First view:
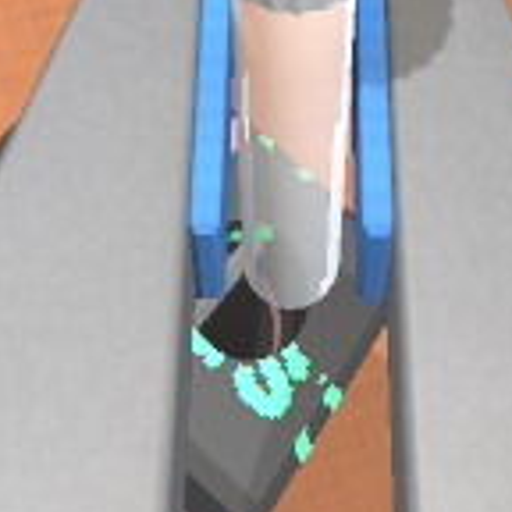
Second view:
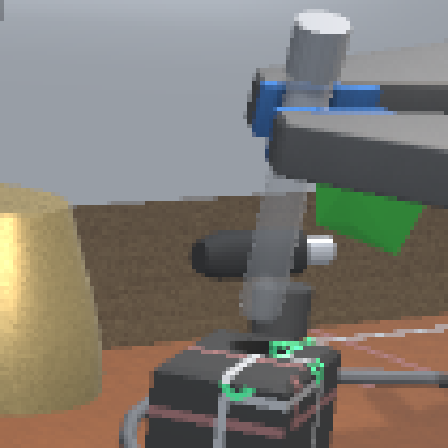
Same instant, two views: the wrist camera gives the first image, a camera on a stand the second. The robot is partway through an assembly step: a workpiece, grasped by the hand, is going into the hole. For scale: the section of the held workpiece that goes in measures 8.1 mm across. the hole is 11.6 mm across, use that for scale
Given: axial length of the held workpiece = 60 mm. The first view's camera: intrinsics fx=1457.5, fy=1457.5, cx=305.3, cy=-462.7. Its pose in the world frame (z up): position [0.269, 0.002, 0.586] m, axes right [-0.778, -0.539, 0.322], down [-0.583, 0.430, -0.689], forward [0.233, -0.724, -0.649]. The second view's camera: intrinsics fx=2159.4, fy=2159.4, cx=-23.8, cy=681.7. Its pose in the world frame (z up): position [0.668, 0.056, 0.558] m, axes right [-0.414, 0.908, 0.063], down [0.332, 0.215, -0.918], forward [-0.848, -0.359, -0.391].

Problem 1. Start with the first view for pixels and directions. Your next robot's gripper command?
Tilt the workpiece's back end 18° right, pivoting on its tip. Move the workpiece 1.9 mm left. Then slide it straight in.
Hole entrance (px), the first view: (246, 288)
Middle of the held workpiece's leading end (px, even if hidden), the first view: (290, 262)
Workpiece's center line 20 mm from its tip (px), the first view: (291, 157)
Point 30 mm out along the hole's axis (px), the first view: (366, 144)
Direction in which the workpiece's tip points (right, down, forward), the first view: [-0.01, 0.73, 0.68]
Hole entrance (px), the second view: (258, 347)
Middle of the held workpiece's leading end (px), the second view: (259, 311)
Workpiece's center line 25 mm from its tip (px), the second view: (284, 197)
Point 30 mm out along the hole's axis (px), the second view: (276, 193)
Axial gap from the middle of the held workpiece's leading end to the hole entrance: 6.7 mm
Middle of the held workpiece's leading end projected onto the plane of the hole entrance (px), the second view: (255, 345)
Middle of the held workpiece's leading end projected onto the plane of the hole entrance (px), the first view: (266, 289)
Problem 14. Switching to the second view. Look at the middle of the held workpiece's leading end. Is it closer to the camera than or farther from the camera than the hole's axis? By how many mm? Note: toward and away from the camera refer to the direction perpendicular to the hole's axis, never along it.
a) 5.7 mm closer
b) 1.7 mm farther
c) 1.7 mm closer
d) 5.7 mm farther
b
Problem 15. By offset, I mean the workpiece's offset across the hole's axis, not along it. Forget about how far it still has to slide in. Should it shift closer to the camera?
Yes
